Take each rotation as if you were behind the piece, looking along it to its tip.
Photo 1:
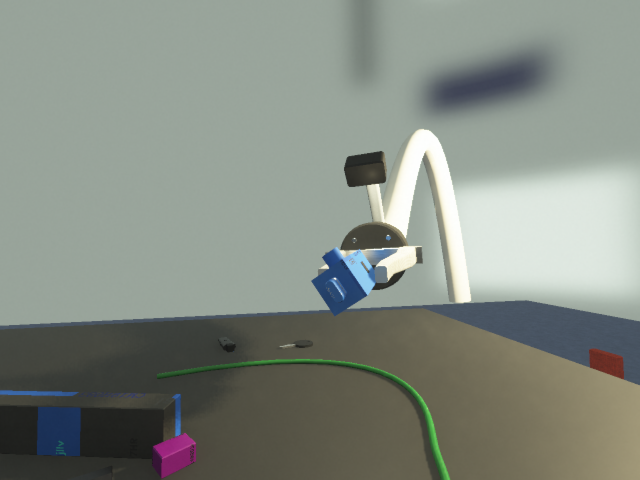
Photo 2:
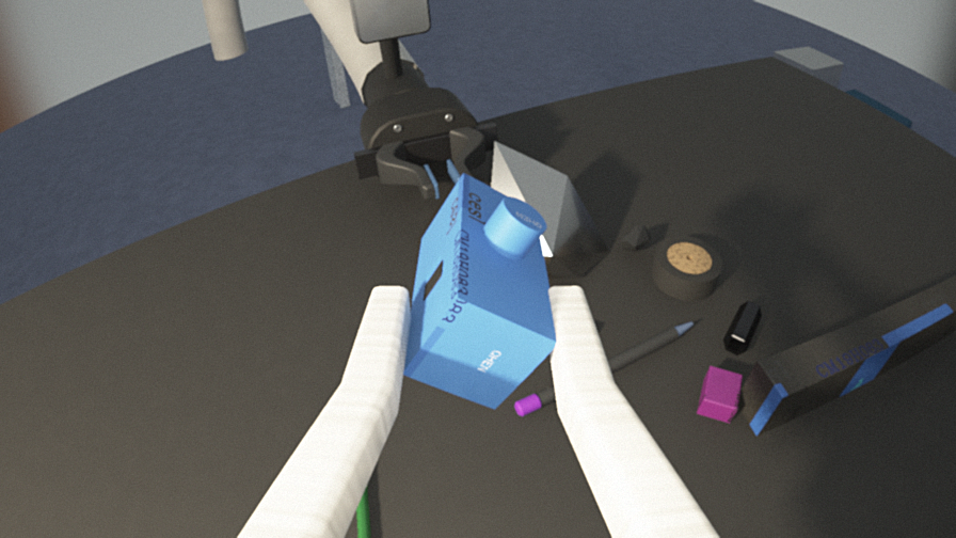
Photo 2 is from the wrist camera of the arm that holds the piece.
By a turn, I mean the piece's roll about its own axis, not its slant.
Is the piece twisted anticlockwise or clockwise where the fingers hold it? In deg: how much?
30.7° clockwise
